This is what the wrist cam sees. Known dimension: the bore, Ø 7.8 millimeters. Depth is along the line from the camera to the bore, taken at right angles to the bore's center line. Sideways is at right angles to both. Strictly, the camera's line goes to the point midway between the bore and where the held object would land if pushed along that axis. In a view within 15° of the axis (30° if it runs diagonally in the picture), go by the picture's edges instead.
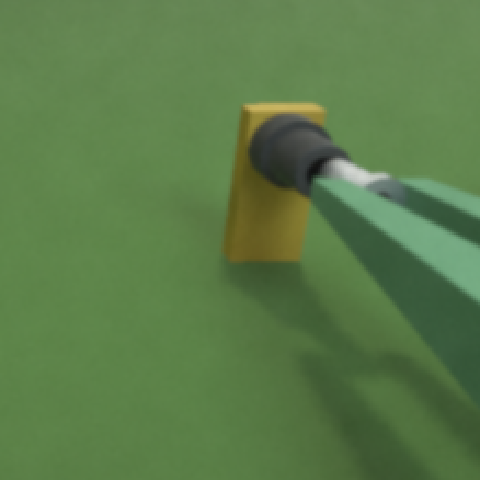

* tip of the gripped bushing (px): (335, 176)
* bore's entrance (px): (323, 173)
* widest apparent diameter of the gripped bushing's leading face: 37 px
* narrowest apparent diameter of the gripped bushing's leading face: 30 px
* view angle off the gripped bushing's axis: 34.4°
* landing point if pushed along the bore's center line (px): (332, 173)
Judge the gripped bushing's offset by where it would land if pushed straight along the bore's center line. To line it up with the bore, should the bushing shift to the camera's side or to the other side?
the camera's side
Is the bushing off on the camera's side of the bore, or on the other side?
the other side
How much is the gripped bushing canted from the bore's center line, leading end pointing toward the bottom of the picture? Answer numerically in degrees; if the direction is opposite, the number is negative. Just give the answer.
+2.1
